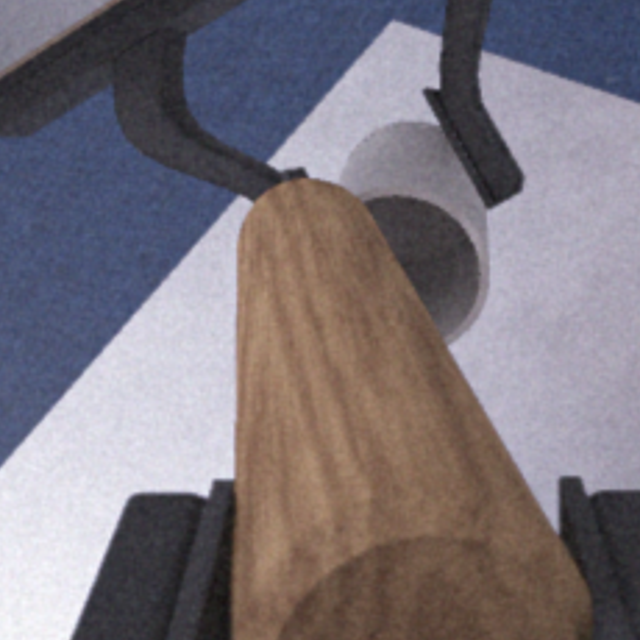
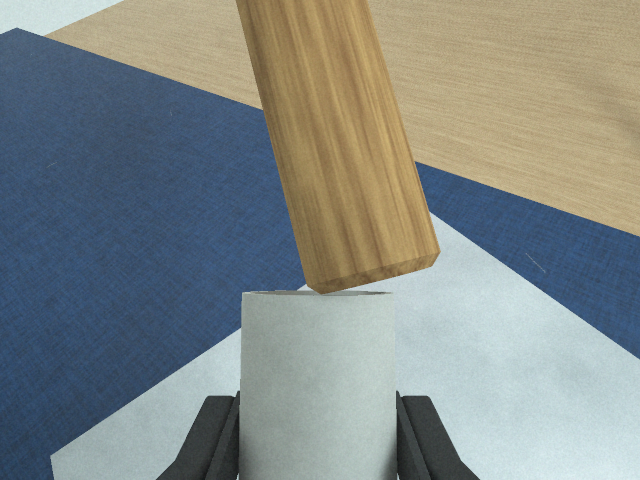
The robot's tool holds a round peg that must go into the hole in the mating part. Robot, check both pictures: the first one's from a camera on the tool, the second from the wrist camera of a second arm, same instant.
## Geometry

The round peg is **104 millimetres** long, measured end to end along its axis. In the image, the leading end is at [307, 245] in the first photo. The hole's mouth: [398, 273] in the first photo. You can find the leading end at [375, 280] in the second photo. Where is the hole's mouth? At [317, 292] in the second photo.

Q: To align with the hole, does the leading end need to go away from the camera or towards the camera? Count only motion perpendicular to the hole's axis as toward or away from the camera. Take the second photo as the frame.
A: Away

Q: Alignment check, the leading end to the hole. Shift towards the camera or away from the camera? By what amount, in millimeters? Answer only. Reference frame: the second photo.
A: Away, 11.2 mm

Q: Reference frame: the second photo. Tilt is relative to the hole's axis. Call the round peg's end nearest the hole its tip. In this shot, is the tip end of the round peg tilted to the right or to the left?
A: It's tilted to the right.

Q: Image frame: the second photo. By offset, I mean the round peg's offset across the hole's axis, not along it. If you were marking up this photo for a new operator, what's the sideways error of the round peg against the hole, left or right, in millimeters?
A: Right, 10.2 mm

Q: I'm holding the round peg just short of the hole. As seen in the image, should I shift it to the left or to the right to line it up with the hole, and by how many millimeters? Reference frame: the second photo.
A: To the left, 10.2 mm
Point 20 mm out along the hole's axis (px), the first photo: [388, 328]
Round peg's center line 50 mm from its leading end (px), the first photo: [336, 357]
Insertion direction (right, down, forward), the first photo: [0.11, -0.19, 0.98]
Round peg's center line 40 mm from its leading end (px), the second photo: [315, 58]
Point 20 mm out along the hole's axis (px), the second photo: [317, 192]
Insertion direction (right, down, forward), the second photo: [0.00, 1.00, -0.09]
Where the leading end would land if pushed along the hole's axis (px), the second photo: [375, 294]
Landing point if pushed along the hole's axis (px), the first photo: [309, 239]
